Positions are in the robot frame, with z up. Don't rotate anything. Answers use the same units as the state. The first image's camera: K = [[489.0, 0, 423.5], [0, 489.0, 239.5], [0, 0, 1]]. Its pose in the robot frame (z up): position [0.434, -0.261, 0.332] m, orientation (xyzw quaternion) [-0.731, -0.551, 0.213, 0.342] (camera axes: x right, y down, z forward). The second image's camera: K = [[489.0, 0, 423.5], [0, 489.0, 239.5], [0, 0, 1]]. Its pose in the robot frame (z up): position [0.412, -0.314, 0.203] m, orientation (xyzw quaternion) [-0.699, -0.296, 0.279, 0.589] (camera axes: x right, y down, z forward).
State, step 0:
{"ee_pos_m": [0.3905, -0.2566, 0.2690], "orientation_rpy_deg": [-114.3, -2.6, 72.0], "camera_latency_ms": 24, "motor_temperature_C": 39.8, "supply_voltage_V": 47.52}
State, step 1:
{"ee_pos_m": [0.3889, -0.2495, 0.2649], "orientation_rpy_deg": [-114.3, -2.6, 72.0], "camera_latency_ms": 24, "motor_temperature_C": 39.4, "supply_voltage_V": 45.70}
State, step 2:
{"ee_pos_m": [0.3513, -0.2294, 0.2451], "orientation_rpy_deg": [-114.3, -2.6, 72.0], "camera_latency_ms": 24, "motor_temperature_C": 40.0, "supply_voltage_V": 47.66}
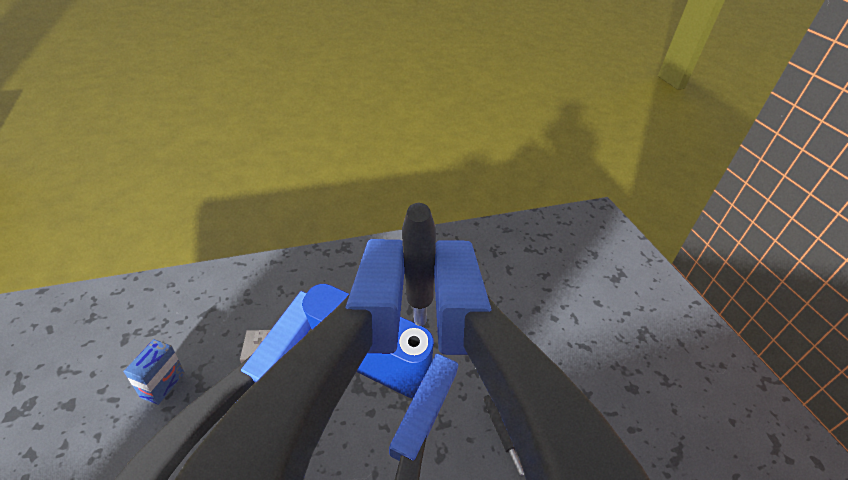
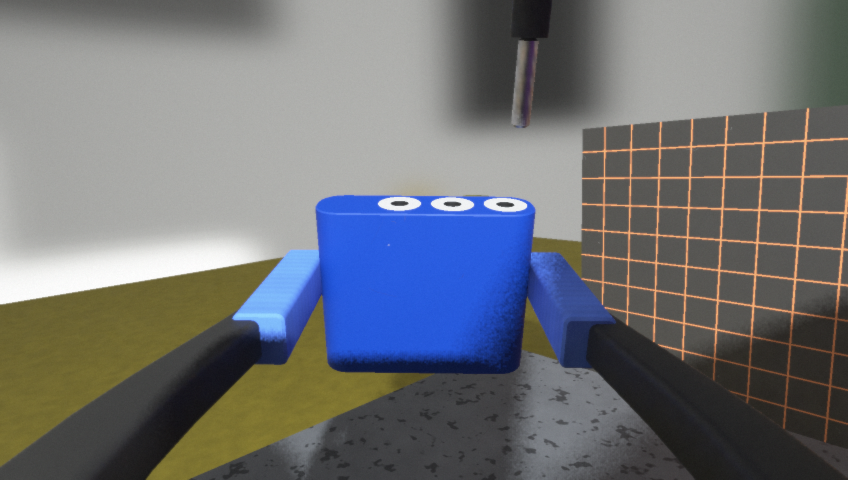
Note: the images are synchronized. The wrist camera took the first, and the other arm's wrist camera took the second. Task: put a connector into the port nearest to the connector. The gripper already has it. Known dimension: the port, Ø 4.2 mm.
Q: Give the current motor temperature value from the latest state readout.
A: 40.0 C
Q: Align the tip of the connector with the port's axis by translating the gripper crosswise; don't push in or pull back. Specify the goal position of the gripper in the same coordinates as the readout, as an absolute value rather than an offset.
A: [0.3504, -0.2313, 0.2451]
